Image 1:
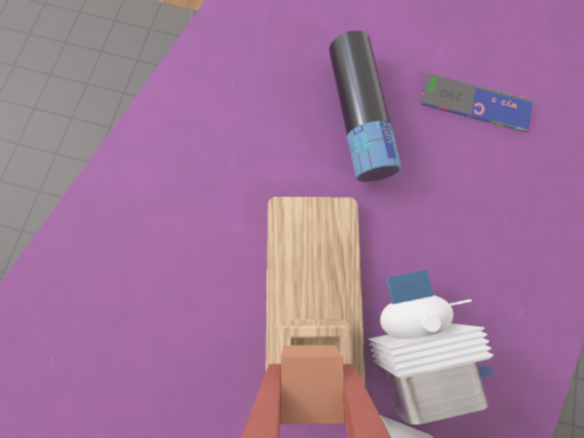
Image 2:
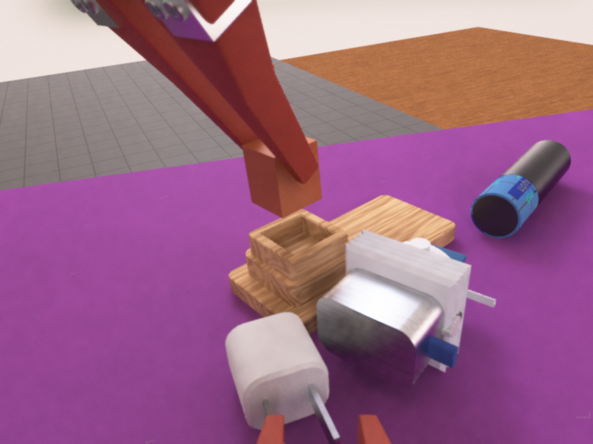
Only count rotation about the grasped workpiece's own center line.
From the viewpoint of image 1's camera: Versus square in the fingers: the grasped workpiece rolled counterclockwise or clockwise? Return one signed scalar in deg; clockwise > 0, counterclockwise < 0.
0
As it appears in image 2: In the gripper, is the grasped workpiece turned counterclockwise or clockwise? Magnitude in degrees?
0°
